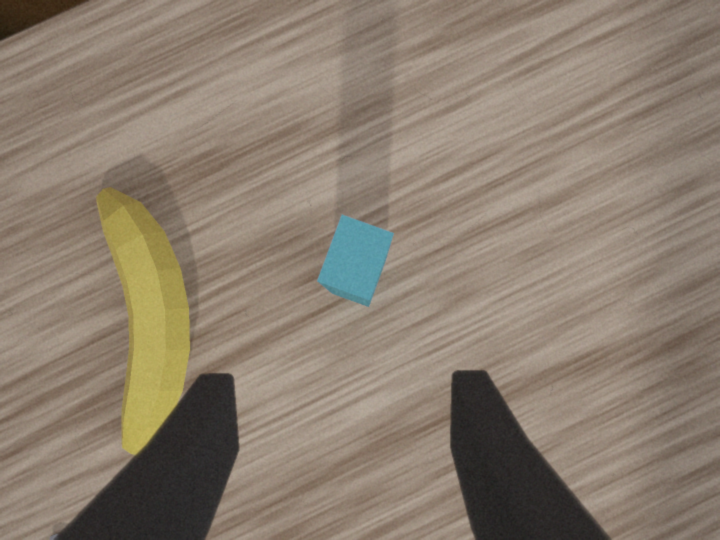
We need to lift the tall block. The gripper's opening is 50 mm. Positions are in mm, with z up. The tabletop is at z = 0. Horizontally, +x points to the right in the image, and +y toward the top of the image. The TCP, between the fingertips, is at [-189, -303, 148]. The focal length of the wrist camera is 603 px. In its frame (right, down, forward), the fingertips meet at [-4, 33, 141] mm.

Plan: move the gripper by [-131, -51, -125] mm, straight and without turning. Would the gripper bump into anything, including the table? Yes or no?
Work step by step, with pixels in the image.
Path of the gripper's tip: [343, 413] to [53, 489]
Height above the table: 148 mm to 23 mm
Nothing is in the way.
Answer: No
